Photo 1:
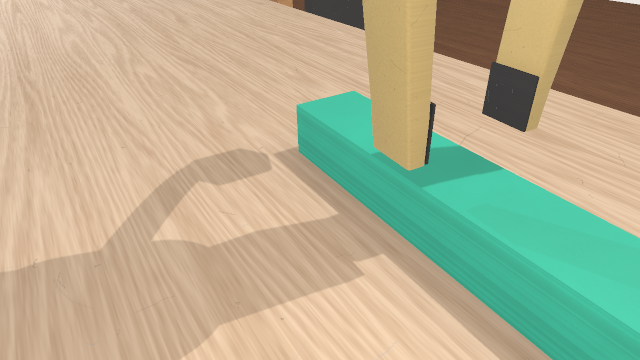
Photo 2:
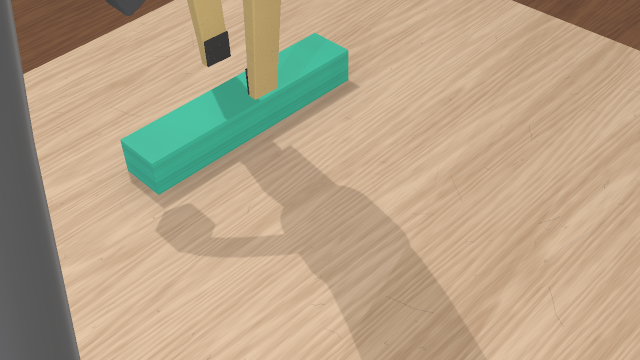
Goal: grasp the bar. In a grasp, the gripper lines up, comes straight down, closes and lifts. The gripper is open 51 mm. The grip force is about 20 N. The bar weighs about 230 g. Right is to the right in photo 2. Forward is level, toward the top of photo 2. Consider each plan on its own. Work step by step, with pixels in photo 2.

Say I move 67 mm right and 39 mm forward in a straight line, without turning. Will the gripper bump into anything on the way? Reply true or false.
Path of the gripper's tip: (239, 74) to (324, 45)
Height above the table: 47 mm to 47 mm
Nothing is in the way.
Answer: false

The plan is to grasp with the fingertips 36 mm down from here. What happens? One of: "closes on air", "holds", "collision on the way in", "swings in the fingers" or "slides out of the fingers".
Open fingertips: (224, 98) and (263, 125)
Their height above the table: 11 mm
Way in: clear.
The fingers overlap it by 20 mm from their tips.
Width at the pads: 40 mm
Once gripped, the pads press on it head-on.
Weight: about 230 g
Center of mass: (242, 107), 1 mm horizontally from the middle of where it's gripped
The pads can hold that.
Answer: holds
